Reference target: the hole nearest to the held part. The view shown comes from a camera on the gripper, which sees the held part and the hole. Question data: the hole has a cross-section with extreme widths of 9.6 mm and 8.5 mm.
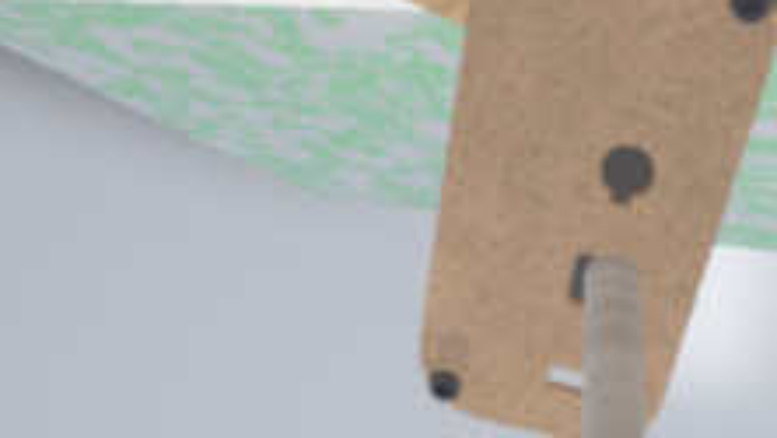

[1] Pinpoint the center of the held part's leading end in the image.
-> [612, 276]
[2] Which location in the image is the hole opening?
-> [627, 172]
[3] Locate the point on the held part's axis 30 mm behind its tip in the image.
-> [614, 422]
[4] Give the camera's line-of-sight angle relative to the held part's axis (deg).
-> 33°
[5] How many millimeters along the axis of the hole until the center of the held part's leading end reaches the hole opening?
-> 31.8 mm
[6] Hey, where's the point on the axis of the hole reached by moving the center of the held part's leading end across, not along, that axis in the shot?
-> [609, 280]
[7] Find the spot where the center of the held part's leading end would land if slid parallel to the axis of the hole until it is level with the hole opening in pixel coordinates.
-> [630, 168]
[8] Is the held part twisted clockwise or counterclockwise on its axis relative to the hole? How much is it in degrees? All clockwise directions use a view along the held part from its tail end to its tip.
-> Counterclockwise, 13°
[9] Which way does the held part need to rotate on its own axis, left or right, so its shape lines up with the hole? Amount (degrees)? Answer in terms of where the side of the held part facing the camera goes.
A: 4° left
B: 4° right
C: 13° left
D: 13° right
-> D
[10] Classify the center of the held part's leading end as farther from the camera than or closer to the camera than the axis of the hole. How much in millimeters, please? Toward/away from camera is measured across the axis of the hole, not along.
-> Closer, 0.6 mm
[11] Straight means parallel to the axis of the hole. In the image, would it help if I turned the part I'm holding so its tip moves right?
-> Yes
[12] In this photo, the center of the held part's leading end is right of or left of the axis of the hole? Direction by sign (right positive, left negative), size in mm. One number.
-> 0.4
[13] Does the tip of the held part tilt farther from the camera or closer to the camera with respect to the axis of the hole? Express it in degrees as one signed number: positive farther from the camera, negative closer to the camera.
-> -3
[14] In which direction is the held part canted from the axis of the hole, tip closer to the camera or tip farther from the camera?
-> Closer
